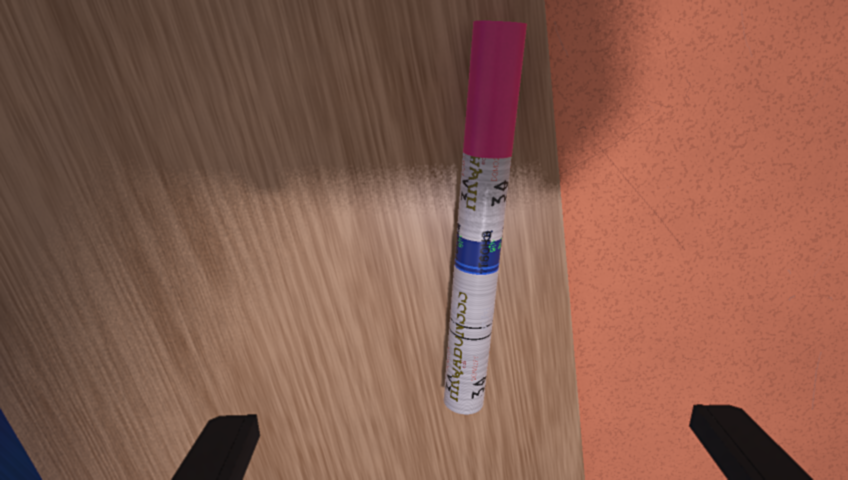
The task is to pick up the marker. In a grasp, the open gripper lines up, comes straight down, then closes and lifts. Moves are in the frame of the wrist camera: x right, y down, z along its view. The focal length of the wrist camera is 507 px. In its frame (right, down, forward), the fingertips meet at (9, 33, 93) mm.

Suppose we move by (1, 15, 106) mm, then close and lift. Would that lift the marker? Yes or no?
Yes

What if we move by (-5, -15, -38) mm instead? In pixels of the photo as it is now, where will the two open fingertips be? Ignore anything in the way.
(98, 414) and (824, 398)

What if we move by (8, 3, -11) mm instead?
(284, 468) and (770, 457)

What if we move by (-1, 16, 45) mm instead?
(311, 423) and (601, 417)

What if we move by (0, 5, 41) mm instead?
(310, 386) and (608, 380)

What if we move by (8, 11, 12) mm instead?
(319, 457) and (699, 448)

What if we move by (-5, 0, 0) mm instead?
(231, 423) and (662, 414)

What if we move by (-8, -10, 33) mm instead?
(269, 336) and (587, 330)
